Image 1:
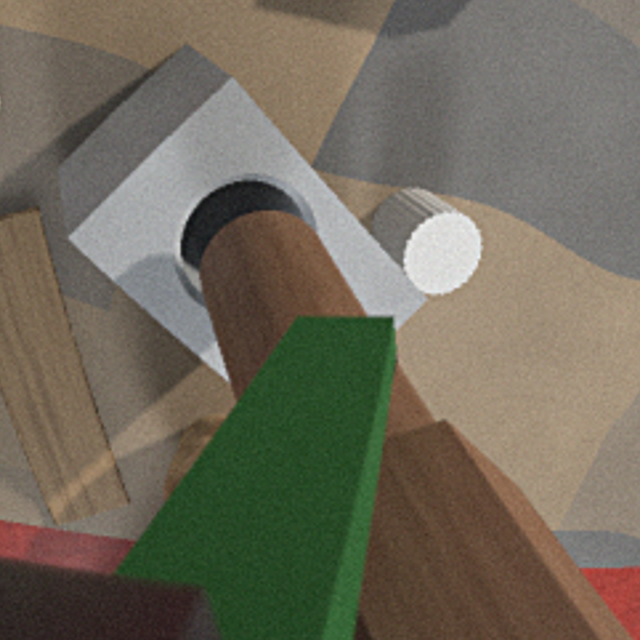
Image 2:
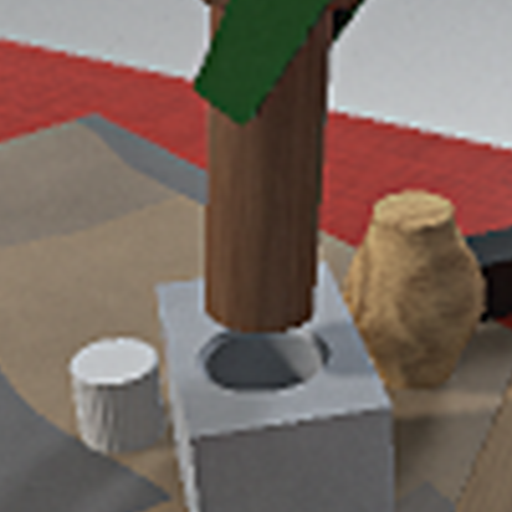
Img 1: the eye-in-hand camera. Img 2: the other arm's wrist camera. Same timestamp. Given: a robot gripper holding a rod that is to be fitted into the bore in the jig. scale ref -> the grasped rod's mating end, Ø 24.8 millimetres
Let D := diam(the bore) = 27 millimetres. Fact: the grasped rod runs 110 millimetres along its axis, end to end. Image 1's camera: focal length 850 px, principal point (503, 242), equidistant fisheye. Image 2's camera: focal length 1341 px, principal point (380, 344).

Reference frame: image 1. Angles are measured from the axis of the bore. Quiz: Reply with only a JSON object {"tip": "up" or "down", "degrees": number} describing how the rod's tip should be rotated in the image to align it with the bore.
{"tip": "down", "degrees": 4.4}

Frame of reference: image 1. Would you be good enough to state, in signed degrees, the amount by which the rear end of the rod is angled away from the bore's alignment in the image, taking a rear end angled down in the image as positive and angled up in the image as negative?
+4.4°

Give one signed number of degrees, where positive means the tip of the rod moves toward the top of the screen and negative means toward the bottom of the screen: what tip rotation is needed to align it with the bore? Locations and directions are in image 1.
-4.4

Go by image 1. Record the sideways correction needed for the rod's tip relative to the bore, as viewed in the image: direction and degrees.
Left, 4.5°

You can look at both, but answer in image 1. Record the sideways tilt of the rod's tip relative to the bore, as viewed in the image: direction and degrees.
Right, 4.5°

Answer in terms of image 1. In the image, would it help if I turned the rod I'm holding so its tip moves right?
No
